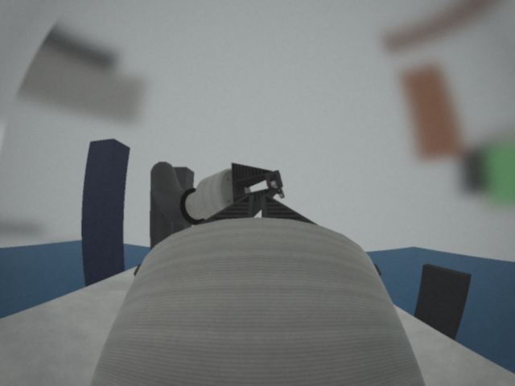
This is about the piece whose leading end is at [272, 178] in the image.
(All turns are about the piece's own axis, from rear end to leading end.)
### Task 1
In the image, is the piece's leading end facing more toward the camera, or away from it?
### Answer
Toward
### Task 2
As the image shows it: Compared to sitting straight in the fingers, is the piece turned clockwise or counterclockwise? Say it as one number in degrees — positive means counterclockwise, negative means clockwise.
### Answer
+4.7
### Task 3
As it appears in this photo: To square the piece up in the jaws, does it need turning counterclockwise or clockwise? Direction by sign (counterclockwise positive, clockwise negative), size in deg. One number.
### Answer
-4.7
